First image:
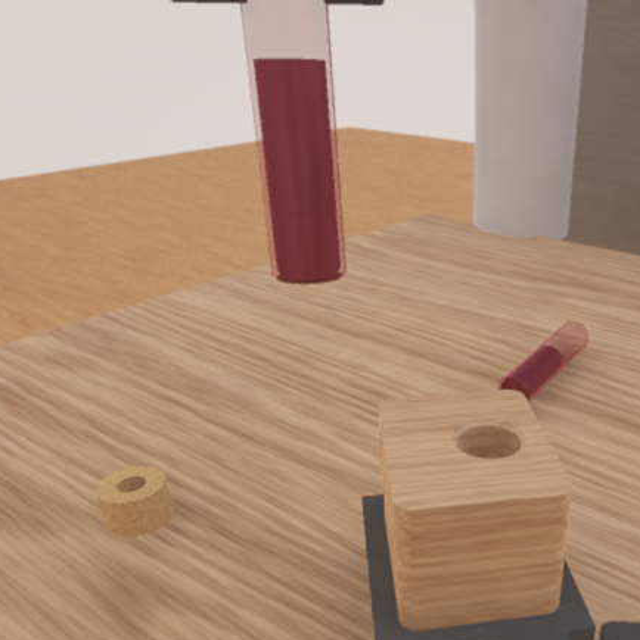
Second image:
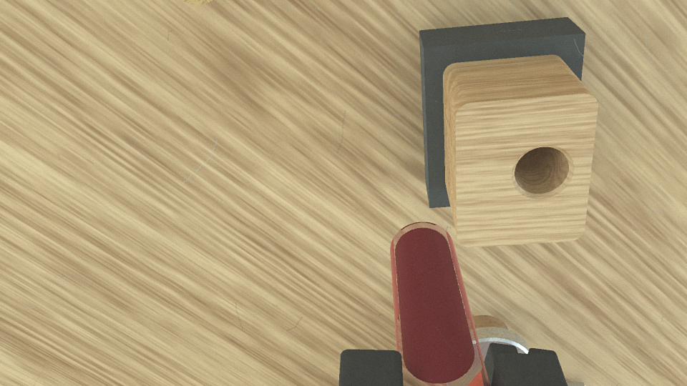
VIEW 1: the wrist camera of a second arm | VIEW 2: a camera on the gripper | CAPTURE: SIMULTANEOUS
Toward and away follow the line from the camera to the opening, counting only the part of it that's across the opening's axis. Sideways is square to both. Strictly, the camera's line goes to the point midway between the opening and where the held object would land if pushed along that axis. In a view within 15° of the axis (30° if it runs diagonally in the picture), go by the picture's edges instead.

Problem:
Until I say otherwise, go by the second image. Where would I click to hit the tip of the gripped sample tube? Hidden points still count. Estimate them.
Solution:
(421, 247)
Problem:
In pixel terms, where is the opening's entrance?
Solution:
(542, 172)
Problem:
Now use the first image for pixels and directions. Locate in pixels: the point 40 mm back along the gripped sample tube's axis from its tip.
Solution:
(290, 64)
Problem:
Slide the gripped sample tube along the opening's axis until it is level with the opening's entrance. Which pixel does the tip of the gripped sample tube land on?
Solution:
(328, 442)
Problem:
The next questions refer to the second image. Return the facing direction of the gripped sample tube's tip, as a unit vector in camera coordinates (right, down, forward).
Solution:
[0.04, -0.42, 0.91]
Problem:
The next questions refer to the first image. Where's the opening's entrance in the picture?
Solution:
(489, 438)
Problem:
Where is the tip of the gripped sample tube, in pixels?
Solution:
(309, 276)
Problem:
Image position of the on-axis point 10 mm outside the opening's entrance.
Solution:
(490, 402)
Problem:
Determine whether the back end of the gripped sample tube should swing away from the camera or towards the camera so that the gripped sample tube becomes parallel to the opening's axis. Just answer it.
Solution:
towards
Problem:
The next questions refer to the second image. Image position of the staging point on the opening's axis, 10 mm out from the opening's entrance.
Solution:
(550, 188)
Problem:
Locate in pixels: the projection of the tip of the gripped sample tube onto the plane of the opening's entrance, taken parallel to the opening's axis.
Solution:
(411, 169)
